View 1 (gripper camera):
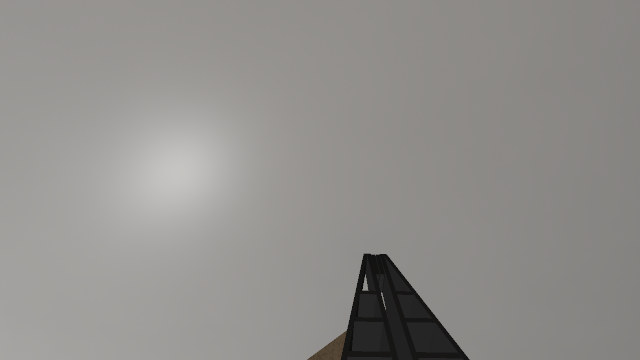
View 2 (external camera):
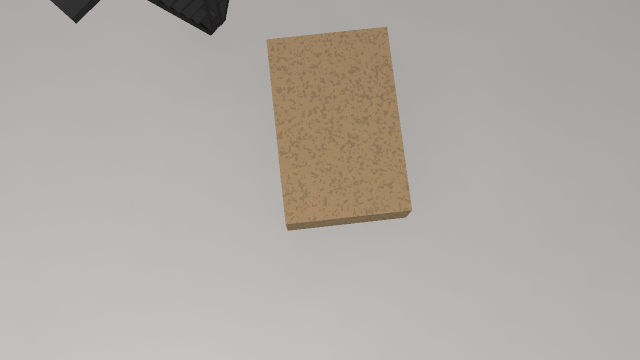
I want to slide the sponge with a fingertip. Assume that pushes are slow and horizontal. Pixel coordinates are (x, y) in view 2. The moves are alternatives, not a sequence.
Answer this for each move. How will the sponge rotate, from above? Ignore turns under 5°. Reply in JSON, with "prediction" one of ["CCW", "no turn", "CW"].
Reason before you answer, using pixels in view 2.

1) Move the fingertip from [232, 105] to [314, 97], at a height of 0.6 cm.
Center of mass: [337, 129]
Looking along the push, its line passes 2.0 cm left of the center of mass.
Pushing on the left turns it clockwise.
Answer: {"prediction": "CW"}

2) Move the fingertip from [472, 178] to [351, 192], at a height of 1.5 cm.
Center of mass: [337, 129]
Looking along the push, its line passes 3.3 cm left of the center of mass.
Pushing on the left turns it clockwise.
Answer: {"prediction": "CW"}
